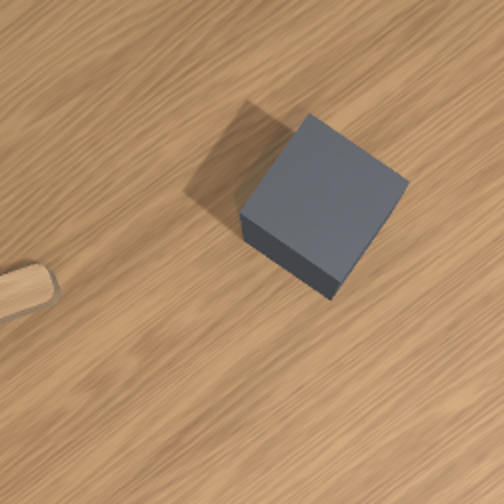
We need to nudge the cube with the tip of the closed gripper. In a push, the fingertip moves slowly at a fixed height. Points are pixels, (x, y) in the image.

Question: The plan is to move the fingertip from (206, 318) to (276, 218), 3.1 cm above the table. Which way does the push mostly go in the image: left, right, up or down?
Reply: up

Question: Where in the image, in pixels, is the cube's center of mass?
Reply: (320, 213)

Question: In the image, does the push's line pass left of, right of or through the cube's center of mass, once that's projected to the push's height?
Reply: Left of it

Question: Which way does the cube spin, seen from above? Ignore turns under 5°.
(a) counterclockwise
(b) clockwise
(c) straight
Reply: b
